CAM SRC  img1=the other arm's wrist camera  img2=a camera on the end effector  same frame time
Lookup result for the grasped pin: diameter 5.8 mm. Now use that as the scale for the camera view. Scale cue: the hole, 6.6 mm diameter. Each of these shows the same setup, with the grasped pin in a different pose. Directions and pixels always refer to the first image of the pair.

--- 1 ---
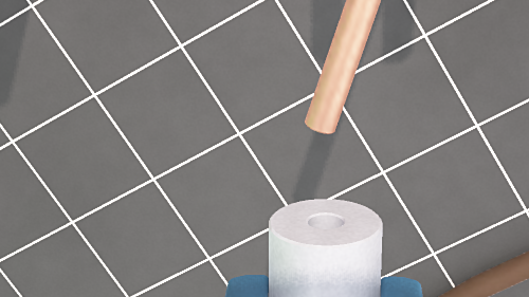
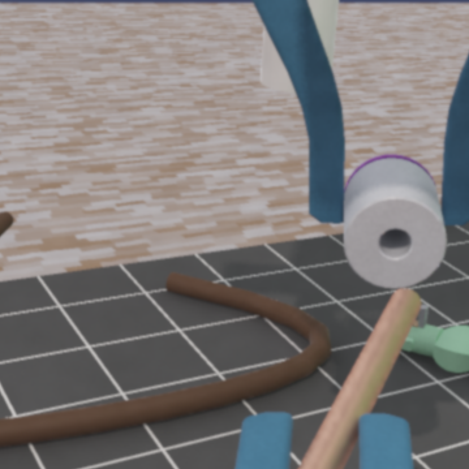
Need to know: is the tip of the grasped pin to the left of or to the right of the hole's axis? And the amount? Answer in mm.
left, 1.4 mm
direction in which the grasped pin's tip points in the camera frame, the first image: [-0.32, 0.92, 0.21]
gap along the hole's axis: 16.8 mm

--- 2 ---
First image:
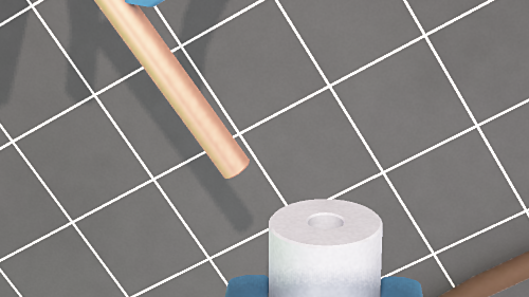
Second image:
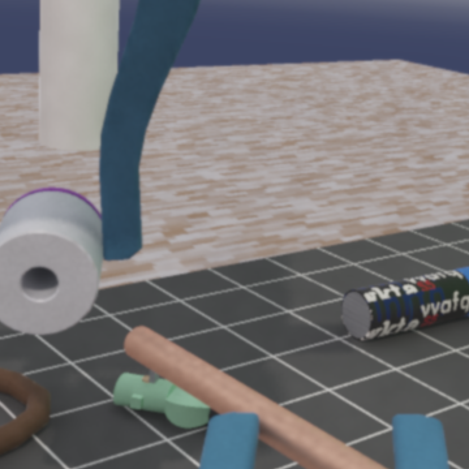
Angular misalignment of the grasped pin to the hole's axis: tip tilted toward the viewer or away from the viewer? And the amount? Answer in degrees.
away, 0.8°
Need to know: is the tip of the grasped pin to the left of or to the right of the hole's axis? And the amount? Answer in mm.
left, 16.5 mm
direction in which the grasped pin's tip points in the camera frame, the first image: [0.53, 0.81, 0.24]
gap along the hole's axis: 5.9 mm
